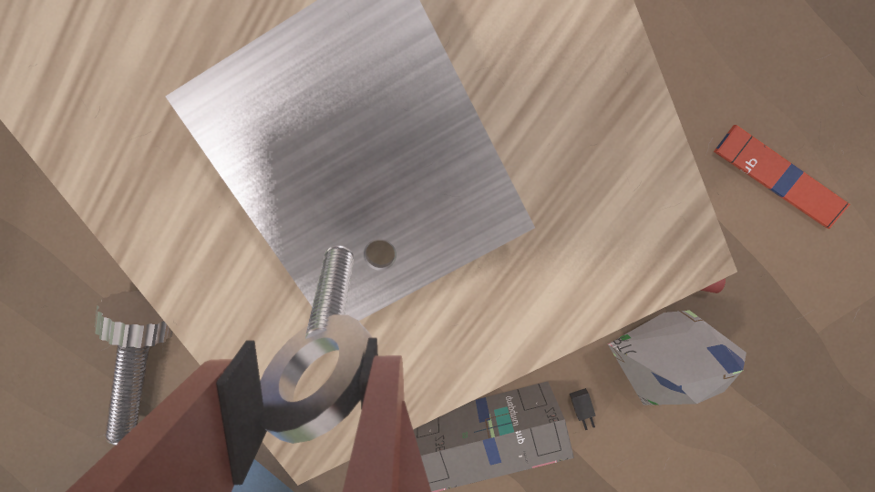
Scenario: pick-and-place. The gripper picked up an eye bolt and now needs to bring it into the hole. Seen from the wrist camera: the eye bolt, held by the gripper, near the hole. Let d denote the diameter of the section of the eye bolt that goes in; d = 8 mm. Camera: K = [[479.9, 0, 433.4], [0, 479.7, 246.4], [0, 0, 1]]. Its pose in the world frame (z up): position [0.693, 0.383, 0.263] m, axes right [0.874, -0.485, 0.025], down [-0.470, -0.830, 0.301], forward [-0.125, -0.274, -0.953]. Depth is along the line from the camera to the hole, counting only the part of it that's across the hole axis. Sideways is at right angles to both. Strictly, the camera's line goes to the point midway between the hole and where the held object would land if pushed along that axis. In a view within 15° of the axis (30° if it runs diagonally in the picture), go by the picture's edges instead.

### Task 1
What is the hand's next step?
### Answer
Swing the eye bolt's tail end 7.9° left and 18.9° toward the camera, pivoting on its tip. Move the eye bolt 10.6 mm right. Then slide it straight in.
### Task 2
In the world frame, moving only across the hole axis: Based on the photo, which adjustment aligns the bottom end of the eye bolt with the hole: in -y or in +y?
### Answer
-y
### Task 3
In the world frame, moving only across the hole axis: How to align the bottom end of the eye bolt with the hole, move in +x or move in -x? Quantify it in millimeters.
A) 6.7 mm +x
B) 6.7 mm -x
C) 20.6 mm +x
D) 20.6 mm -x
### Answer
A
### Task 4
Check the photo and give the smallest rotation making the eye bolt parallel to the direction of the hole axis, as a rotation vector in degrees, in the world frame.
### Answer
[-18, 10, 0]
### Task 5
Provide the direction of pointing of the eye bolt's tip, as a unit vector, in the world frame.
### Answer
[0.16, 0.31, -0.94]
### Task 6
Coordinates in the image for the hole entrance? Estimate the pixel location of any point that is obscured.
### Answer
(380, 254)
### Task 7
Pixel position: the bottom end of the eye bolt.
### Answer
(339, 256)
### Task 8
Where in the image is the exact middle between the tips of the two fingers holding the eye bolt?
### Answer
(316, 385)
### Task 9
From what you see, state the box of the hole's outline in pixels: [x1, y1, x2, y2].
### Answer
[365, 241, 394, 268]
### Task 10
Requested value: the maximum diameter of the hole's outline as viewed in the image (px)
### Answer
29 px
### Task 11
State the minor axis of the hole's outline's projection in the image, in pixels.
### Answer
27 px
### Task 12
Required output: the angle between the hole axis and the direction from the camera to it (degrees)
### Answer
19.1°
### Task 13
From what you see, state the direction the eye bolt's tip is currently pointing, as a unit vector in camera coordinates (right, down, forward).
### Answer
[-0.03, -0.61, 0.79]
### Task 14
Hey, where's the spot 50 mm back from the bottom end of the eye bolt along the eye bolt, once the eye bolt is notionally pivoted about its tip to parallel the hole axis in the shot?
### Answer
(291, 349)
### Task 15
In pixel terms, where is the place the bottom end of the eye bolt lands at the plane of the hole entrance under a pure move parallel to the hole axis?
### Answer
(346, 242)
